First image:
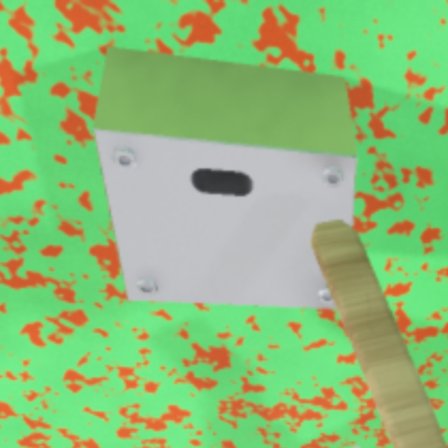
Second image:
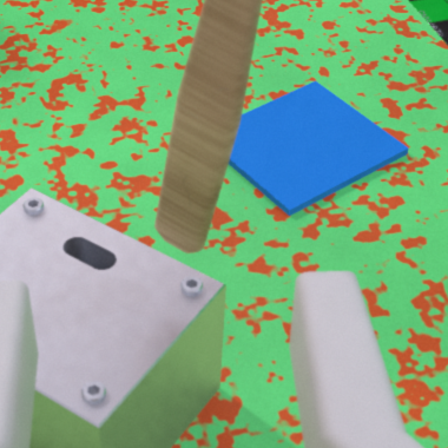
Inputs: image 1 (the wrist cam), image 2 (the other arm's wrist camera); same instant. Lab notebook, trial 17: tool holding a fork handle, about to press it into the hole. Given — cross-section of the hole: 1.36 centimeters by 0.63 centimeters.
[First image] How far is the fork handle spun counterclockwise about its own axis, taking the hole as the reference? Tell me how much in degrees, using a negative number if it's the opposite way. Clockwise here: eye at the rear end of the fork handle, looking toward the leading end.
5

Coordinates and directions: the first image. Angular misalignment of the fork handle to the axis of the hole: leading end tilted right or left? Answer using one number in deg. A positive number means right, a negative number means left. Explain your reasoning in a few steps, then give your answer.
Leading end at [328, 224]
50 mm back along its center line: [406, 410]
If it were straight, that would be at [346, 380]
The difference has a component of 64.2 px right
At about 4.96 px/mm, that's 64.2 / 4.96 = 12.9 mm
Its rear end leans asin(12.9 / 50) = 15° that way, so its leading end points left
Answer: -15

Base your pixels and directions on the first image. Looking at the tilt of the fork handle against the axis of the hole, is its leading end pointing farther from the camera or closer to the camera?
Closer

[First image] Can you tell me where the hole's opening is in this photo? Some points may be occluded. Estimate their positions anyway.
[222, 182]

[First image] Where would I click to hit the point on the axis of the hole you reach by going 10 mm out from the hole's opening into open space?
[222, 208]

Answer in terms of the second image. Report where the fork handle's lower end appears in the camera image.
[177, 242]

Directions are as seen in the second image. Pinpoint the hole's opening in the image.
[89, 253]

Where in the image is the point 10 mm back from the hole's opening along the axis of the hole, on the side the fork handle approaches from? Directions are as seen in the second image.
[87, 221]

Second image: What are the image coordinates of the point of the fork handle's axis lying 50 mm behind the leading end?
[207, 114]

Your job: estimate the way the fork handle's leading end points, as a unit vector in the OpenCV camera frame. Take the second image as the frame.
[-0.09, 0.44, 0.89]

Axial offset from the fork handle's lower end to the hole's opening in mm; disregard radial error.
15.4 mm

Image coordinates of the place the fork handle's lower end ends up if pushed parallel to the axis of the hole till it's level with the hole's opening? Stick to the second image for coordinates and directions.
[177, 292]

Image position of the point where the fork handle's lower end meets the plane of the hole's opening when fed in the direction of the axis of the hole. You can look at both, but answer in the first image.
[324, 186]

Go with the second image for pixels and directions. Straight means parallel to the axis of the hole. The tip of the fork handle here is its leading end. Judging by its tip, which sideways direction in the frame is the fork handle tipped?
Left
